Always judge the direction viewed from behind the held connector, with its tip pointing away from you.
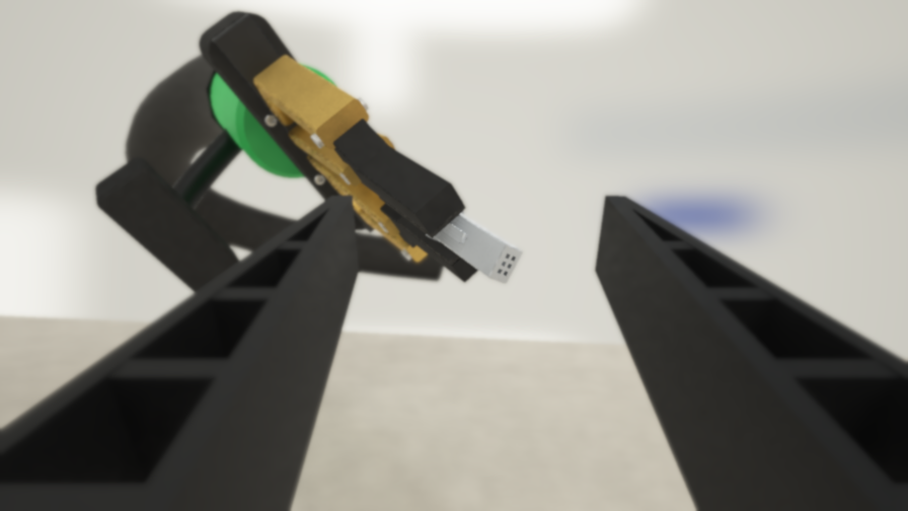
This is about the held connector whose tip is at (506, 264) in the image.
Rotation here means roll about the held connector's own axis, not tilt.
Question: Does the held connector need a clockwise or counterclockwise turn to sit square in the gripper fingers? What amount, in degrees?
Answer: 27 degrees counterclockwise
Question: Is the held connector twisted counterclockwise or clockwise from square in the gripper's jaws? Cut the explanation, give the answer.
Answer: clockwise
